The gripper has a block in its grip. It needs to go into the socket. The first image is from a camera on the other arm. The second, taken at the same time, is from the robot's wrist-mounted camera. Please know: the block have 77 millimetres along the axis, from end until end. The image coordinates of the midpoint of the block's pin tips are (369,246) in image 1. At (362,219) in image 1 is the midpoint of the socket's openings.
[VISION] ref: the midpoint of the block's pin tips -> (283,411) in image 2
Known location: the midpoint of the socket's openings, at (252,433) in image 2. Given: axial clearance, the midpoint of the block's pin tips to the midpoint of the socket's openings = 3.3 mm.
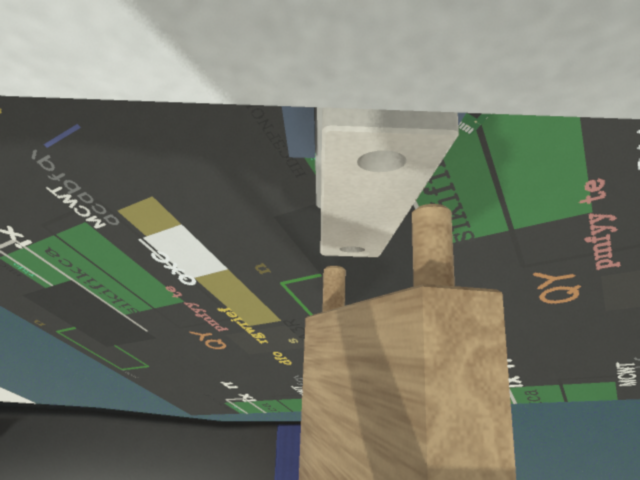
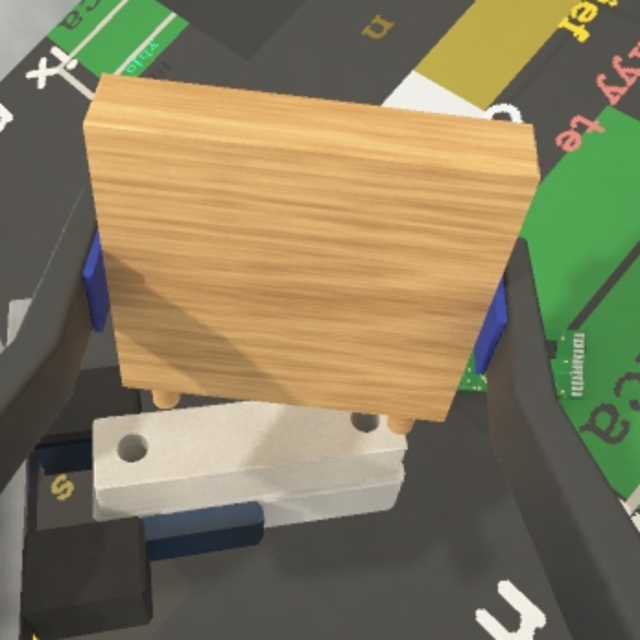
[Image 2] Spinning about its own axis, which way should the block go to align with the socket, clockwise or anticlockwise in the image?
It should go anticlockwise.

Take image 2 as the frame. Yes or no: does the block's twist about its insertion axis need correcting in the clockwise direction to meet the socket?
No

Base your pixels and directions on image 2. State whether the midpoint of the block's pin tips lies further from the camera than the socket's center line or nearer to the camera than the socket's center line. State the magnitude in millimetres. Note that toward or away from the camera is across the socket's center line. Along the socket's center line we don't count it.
further, 3.4 mm
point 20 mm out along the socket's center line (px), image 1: (361,333)
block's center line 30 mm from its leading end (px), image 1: (368,413)
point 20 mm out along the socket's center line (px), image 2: (255,380)
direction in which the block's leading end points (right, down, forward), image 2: [-0.09, 0.67, 0.74]
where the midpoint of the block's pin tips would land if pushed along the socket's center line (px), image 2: (282,419)
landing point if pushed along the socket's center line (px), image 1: (369,229)

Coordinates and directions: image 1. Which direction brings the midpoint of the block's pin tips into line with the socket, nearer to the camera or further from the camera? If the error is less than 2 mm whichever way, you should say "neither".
nearer

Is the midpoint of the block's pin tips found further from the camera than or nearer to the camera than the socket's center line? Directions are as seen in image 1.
further
